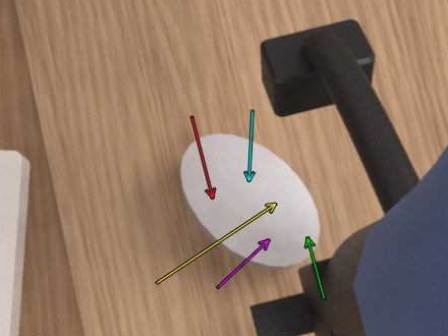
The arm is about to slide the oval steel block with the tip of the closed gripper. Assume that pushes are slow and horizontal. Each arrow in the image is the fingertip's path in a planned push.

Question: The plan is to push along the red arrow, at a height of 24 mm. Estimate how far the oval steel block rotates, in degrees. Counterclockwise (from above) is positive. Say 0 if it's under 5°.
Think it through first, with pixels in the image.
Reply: The push goes from (191, 117) to (212, 197).
In the image, it goes mostly down.
The center of mass is at (247, 204).
The push's line passes left of the center of mass.
Pushing down, left of the center of mass, turns it counterclockwise.
Answer: 18
